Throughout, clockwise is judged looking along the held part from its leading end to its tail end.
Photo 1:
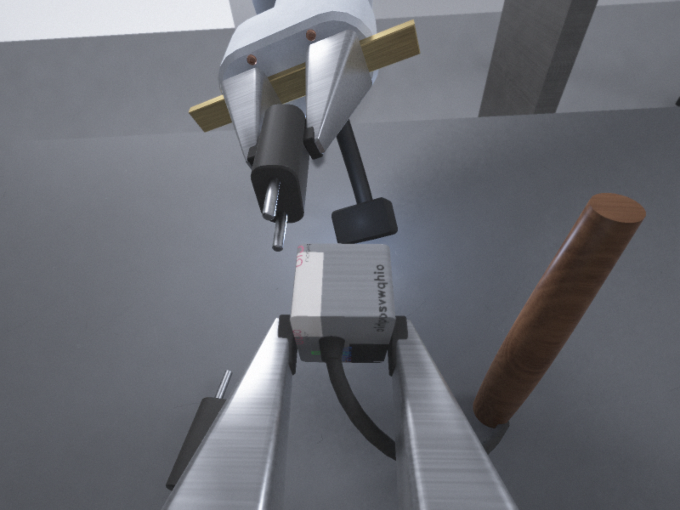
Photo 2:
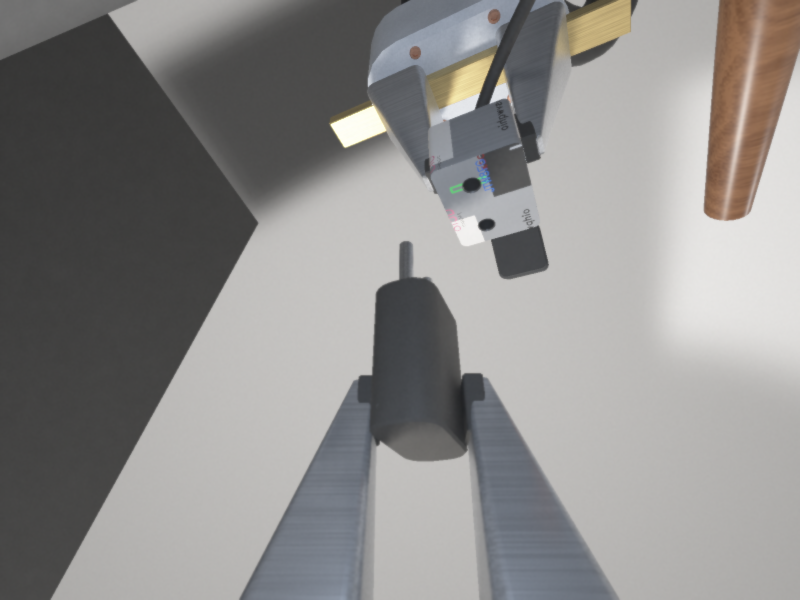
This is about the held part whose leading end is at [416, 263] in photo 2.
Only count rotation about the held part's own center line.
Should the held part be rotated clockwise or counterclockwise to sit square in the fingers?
Counterclockwise
